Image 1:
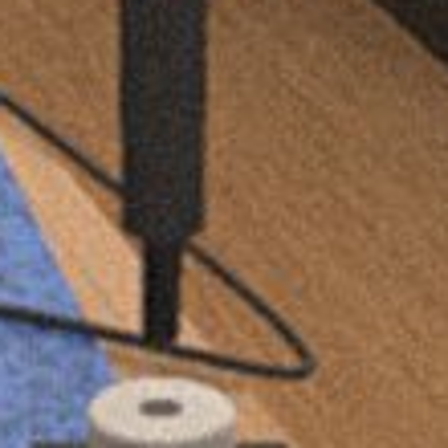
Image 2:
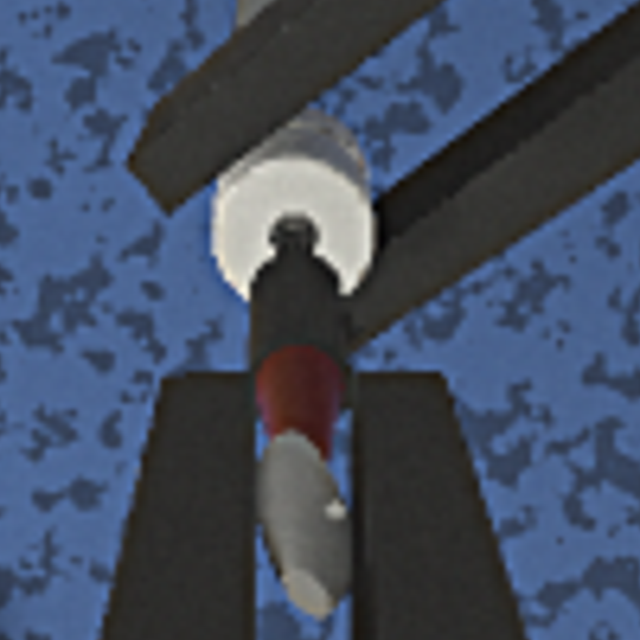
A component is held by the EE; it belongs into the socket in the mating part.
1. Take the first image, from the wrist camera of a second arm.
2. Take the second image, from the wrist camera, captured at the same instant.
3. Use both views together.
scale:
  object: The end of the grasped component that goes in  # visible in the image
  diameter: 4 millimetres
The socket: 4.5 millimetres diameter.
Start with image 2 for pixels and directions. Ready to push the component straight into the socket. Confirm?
Yes. It's lined up and straight, so guide it straight in.
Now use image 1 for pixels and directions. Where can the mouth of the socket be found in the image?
(160, 408)
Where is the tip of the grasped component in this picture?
(161, 335)
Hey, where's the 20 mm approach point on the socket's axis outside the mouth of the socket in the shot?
(162, 220)
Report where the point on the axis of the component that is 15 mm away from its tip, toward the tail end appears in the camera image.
(162, 190)
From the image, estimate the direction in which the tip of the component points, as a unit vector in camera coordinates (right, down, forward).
[0.00, 0.87, 0.50]
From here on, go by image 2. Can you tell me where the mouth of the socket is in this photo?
(294, 237)
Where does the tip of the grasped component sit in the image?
(295, 260)
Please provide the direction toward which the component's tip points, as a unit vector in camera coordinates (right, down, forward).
[0.02, -0.35, 0.94]
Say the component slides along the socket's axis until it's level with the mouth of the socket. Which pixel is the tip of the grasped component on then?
(294, 237)
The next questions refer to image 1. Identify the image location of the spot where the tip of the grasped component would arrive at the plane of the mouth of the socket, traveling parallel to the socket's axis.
(160, 408)
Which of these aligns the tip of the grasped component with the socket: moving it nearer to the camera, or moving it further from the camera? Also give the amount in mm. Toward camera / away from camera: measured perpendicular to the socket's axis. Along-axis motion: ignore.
0.0 mm
